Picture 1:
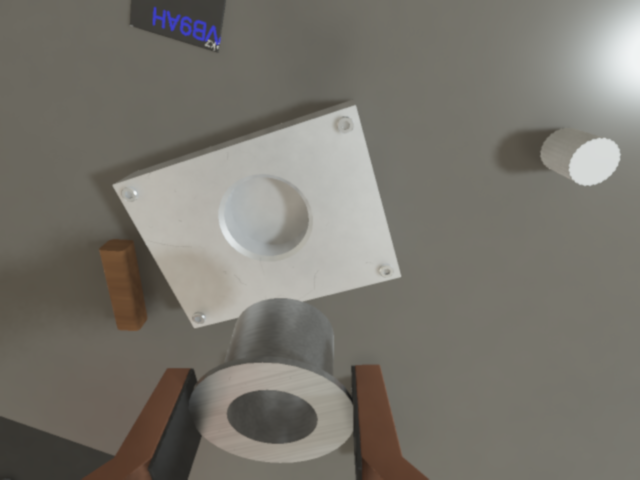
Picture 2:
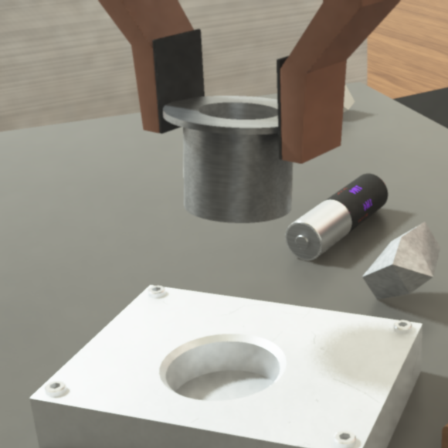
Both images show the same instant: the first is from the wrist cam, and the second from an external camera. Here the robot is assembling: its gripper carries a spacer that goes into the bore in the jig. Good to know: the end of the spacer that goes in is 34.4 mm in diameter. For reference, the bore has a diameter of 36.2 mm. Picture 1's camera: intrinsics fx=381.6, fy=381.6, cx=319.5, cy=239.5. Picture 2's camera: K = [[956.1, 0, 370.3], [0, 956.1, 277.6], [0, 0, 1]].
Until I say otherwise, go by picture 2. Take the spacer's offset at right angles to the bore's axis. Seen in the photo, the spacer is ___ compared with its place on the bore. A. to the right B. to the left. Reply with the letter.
A
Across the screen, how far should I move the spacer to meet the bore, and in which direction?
8.5 mm to the left
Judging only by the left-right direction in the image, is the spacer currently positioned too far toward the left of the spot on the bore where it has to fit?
No
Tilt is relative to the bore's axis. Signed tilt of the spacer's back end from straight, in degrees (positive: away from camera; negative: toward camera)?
+5°
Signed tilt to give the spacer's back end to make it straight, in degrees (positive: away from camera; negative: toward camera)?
-5°
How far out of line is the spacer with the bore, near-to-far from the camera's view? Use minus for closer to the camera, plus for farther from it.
+26.3 mm
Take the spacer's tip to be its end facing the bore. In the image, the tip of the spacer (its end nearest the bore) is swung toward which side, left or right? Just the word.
left
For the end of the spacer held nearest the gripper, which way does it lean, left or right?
right
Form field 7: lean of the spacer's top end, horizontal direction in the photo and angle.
Right, 4°
